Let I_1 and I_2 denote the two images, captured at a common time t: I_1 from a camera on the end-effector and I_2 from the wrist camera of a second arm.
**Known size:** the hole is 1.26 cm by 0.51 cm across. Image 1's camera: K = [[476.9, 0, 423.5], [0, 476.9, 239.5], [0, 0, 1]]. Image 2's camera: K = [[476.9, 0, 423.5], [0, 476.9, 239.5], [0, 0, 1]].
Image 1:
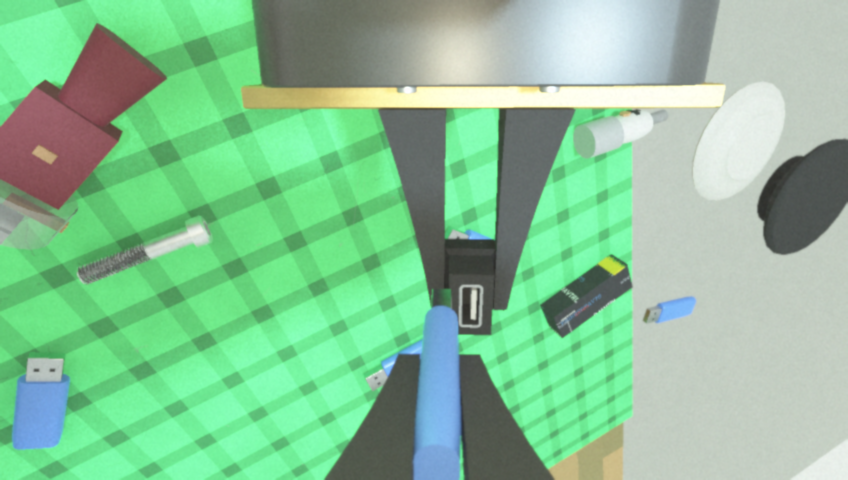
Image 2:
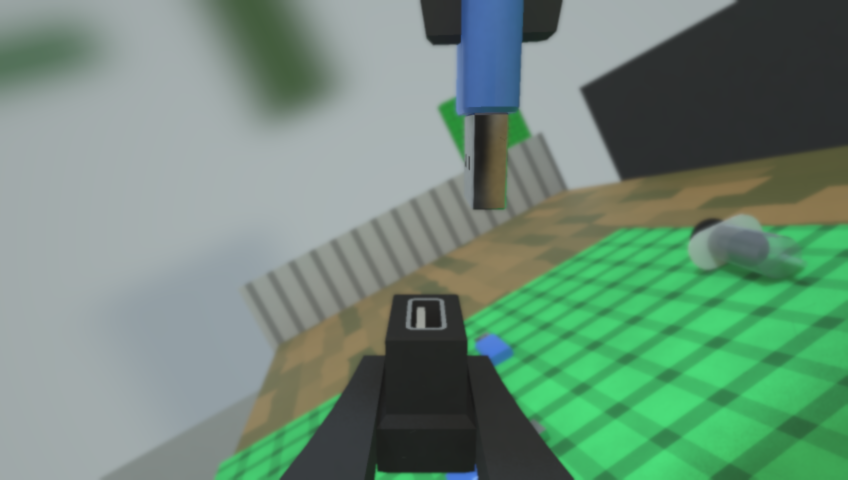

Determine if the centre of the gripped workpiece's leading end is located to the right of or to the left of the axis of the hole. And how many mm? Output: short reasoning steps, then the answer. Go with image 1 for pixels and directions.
Tip at (441, 310), hole at (470, 306)
Gap along the axis ≈ 21.0 mm
Pushed straight in, it lands at (443, 270)
Its miss has a component of 26.8 px to the left
Scale that way ≈ 3.54 px/mm
Offset = 26.8 / 3.54 = 7.6 mm
Answer: 7.6 mm left
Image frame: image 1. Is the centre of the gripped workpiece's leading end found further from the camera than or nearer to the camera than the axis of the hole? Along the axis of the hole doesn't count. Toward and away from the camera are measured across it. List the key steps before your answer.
Image 1: tip at (441, 310), hole at (470, 306)
Image 2: tip at (483, 202), hole at (426, 313)
Let g be the gap along the axis, d the offset away from image 1's camera, and s the offset to the right in image 1
s ≈ -7.6 mm
In image 1 it looks 0.6 mm out along the axis: 0.52 g + 0.85 d + 0.04 s = 0.6
In image 2 it looks 15.2 mm out along the axis: 0.93 g + 0.37 d - 0.01 s = 15.2
Solving: g = 20.9 mm, d = -11.7 mm
Answer: nearer
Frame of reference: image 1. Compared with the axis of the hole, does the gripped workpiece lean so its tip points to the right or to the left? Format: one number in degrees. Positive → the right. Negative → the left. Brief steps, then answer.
Tip at (441, 310)
30 mm back along its center line: (439, 398)
If it were straight, that would be at (437, 398)
The difference has a component of 1.5 px to the right
At about 5.52 px/mm, that's 1.5 / 5.52 = 0.3 mm
Its tail end leans asin(0.3 / 30) = 1° that way, so its tip points to the left
Answer: -1
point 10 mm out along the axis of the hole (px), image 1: (471, 325)
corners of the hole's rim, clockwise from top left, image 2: (412, 300), (439, 300), (442, 328), (410, 328)
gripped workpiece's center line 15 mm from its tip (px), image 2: (485, 90)
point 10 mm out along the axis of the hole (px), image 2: (426, 257)
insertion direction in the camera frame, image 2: [0.00, 0.97, 0.23]
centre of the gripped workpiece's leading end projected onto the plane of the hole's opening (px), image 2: (479, 342)
